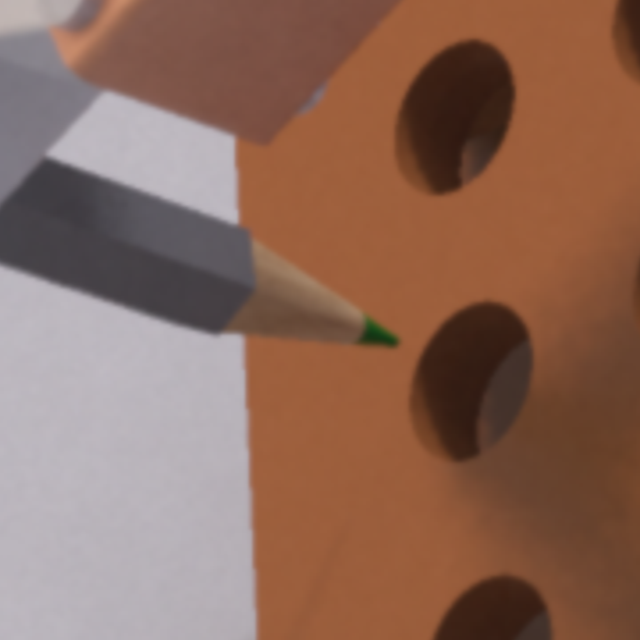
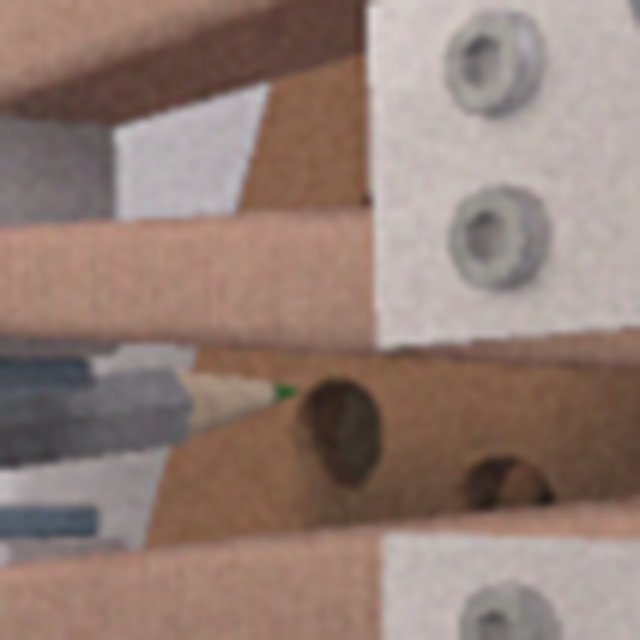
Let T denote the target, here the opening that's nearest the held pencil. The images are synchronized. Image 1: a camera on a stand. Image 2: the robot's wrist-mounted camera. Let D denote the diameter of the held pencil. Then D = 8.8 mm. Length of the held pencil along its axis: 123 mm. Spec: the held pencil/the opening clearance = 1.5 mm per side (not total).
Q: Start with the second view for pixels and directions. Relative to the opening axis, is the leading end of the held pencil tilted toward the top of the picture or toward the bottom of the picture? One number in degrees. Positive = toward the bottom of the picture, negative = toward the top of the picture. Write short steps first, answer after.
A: Leading end at (296,390)
30 mm back along its center line: (78,419)
If it were straight, that would be at (76,391)
The difference has a component of 28.1 px toward the bottom of the picture
At about 10.64 px/mm, that's 28.1 / 10.64 = 2.6 mm
Its tail end leans asin(2.6 / 30) = 5° that way, so its leading end points toward the top of the picture
=> -5

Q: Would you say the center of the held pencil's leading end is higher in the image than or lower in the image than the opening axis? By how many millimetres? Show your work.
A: Leading end at (296,390), opening at (337,434)
Gap along the axis ≈ 3.5 mm
Pushed straight in, it lands at (319,390)
Its miss has a component of 43.9 px toward the top of the picture
Scale that way ≈ 9.7 px/mm
Offset = 43.9 / 9.7 = 4.5 mm
=> Higher, 4.5 mm

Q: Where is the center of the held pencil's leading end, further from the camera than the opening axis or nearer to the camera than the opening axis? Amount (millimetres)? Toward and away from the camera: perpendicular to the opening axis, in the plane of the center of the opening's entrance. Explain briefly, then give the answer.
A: The second view: leading end at (296,390), opening at (337,434)
The first view: leading end at (395,342), opening at (470,381)
Let g be the gap along the axis, d the offset away from the second view's camera, and s the offset downward in the second view
s ≈ -4.5 mm
In the second view it looks 3.9 mm out along the axis: 0.65 g + 0.76 d + 0.01 s = 3.9
In the first view it looks -0.5 mm across the axis (down is positive): 0.85 d + 0.52 s = -0.5
Solving: g = 3.5 mm, d = 2.2 mm
=> Further, 2.2 mm
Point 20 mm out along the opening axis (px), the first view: (271,296)
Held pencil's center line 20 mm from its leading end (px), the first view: (202,274)
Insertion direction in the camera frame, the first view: [0.70, 0.31, 0.64]
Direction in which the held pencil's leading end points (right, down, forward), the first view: [0.67, 0.24, 0.70]
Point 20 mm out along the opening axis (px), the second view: (197,437)
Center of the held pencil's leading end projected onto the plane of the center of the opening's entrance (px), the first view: (428,356)

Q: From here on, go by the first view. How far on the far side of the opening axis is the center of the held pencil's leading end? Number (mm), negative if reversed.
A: 5.0
